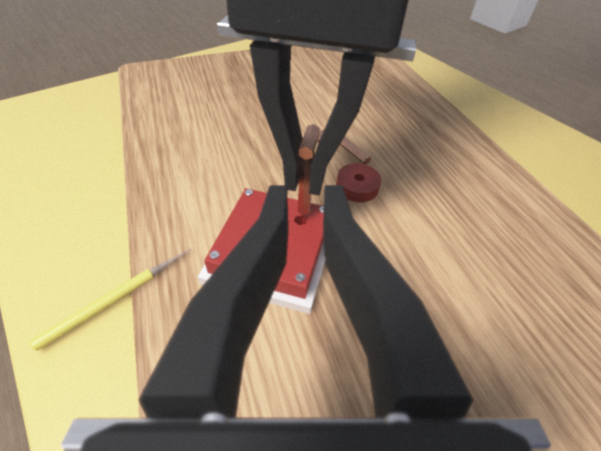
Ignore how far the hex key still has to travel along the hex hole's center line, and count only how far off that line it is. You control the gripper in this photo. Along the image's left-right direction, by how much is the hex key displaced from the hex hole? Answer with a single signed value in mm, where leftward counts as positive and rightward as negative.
-2 mm
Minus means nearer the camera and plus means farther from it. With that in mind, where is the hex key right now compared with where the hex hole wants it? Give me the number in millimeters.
+2 mm
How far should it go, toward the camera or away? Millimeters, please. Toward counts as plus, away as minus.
+2 mm
